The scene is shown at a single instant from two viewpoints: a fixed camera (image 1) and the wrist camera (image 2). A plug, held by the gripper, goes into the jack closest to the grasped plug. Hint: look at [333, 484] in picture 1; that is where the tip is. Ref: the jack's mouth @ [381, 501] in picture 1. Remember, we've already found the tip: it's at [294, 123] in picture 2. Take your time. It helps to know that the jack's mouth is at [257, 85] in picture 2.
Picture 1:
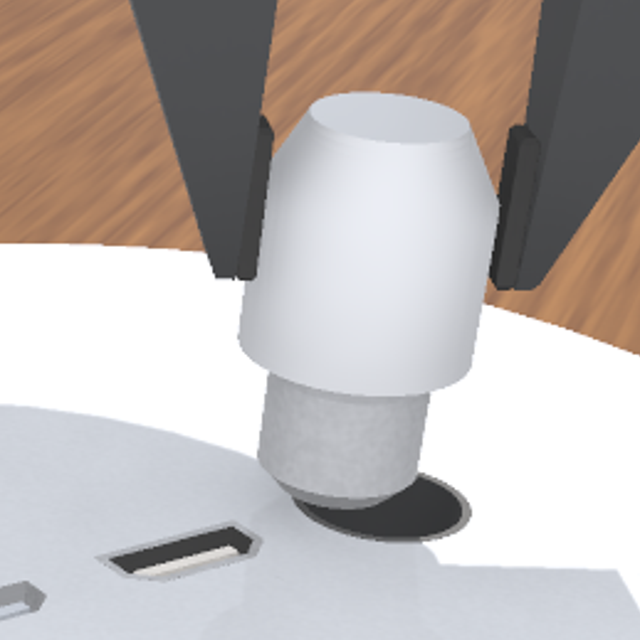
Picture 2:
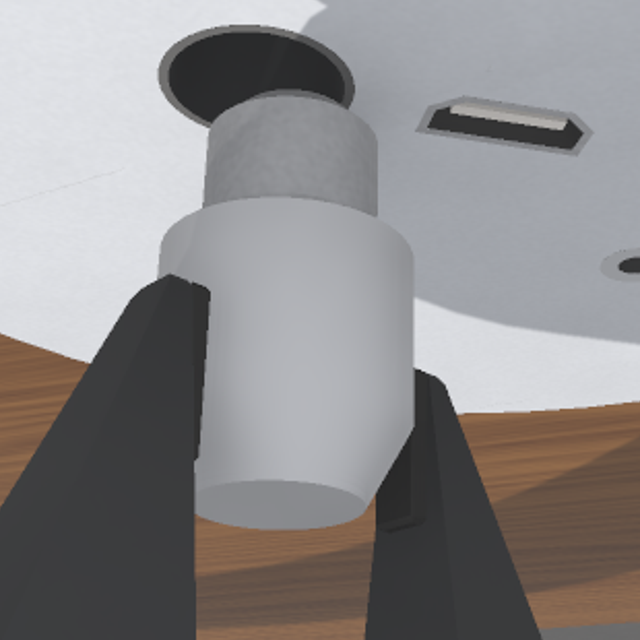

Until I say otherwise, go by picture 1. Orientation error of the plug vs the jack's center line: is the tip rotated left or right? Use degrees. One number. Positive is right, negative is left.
0

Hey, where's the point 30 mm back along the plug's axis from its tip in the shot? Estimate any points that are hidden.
[379, 182]

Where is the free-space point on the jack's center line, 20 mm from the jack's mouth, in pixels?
[413, 306]

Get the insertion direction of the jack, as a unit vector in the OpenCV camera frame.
[-0.05, 0.84, 0.54]

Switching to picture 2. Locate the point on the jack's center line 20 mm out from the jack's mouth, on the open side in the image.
[245, 288]

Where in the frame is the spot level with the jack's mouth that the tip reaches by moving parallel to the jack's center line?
[295, 109]

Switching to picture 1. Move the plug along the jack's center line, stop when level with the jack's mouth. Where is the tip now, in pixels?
[331, 498]

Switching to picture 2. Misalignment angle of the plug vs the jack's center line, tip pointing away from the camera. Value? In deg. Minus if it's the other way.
0
